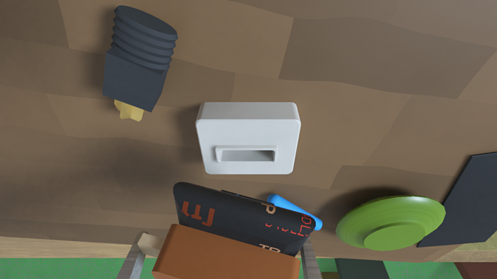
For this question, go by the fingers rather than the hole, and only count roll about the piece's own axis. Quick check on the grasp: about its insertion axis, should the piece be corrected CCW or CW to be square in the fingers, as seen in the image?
CCW
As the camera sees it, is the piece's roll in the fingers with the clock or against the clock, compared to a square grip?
with the clock
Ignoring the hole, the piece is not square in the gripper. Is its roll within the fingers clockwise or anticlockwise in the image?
Clockwise
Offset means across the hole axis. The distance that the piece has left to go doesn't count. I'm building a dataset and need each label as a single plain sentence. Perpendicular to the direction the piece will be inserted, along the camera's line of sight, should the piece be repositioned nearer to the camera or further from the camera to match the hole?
It should be repositioned nearer to the camera.
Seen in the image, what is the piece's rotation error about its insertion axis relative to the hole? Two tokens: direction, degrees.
clockwise 7
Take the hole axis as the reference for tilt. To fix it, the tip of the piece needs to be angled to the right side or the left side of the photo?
It needs to be angled to the left side.
